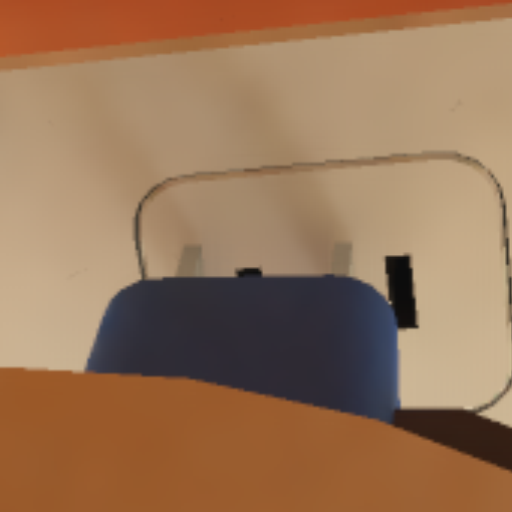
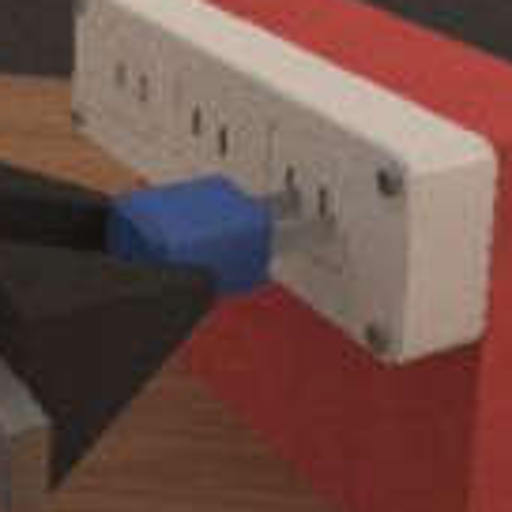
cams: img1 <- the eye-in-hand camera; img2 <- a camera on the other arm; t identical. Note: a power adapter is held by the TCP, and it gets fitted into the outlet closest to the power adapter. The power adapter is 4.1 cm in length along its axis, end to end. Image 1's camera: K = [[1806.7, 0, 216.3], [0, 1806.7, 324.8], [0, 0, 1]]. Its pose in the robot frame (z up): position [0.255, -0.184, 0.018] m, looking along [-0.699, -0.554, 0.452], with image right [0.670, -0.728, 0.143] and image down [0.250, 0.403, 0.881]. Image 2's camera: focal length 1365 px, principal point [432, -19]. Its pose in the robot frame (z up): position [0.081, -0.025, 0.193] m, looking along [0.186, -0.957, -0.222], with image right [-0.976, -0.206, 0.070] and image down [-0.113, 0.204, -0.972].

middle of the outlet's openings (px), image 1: [326, 298]
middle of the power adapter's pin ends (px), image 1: [270, 275]
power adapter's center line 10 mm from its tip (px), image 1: [260, 331]
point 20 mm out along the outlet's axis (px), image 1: [312, 419]
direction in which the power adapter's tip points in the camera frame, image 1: [0.11, -0.47, 0.88]
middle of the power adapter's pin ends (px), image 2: [316, 213]
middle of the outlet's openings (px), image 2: [305, 193]
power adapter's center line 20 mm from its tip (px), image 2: [228, 232]
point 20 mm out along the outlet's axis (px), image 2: [218, 211]
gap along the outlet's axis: 0.02 cm
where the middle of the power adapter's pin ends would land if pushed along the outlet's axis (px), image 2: [316, 213]
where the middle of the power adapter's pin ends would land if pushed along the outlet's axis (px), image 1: [270, 275]

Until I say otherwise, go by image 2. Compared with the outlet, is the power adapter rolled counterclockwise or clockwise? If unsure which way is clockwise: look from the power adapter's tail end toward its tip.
clockwise

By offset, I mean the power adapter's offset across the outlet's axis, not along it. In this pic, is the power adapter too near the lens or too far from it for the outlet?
Too near

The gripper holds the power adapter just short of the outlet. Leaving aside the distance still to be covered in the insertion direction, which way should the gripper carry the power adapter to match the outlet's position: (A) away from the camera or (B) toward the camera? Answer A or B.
A

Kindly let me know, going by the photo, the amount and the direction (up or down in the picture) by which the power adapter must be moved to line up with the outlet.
Up, 4.4 mm

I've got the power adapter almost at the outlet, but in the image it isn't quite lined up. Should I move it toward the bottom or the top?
top
